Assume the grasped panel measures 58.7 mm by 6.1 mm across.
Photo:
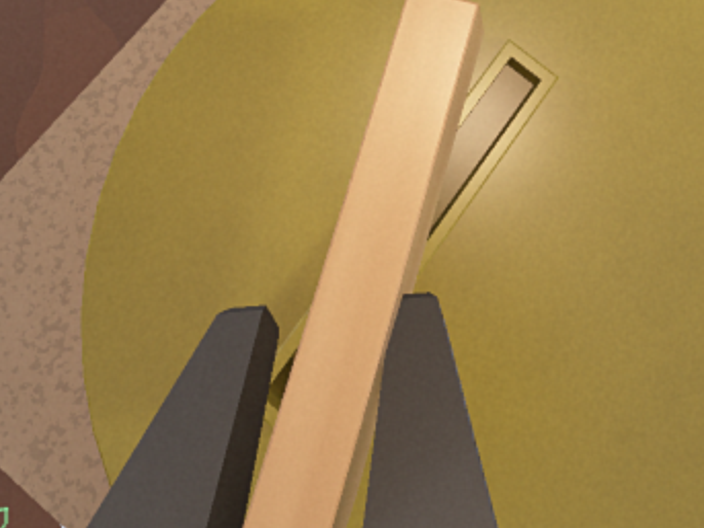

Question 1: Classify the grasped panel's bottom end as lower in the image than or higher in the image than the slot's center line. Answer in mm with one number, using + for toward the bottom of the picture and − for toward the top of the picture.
0
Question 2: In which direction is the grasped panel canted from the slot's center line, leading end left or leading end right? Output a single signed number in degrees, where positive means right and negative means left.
1
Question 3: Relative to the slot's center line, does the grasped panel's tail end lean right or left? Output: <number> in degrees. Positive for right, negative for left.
-1
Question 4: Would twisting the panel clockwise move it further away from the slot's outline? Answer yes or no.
No
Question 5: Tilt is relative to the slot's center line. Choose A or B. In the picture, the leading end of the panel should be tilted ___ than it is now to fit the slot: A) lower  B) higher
A
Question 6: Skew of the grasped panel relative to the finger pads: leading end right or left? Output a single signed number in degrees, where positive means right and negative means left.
-5
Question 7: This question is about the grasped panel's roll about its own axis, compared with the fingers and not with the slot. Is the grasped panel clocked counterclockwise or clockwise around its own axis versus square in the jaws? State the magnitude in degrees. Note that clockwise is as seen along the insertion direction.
19° clockwise
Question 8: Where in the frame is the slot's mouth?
(411, 226)
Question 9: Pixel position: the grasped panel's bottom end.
(403, 241)
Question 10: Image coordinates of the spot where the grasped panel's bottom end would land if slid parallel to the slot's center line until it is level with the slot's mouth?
(412, 226)
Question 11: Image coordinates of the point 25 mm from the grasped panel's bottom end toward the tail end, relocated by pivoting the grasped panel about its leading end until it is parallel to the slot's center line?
(384, 274)
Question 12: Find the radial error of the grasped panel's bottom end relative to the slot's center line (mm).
0
